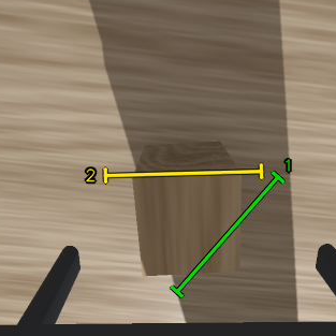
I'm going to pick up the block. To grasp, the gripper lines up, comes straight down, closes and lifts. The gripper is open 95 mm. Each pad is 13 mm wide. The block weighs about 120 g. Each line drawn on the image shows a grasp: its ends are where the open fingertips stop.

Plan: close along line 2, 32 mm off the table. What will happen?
It's held firmly, and lifts cleanly.
